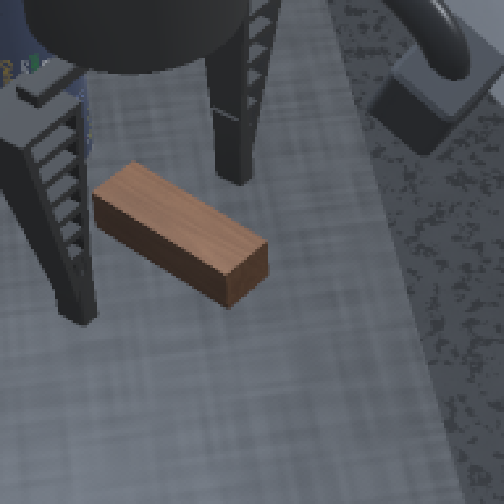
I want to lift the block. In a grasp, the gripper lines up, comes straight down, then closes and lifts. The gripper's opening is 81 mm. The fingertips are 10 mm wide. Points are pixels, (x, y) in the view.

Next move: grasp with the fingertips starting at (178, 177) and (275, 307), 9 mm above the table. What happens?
It slips out as the fingers close.
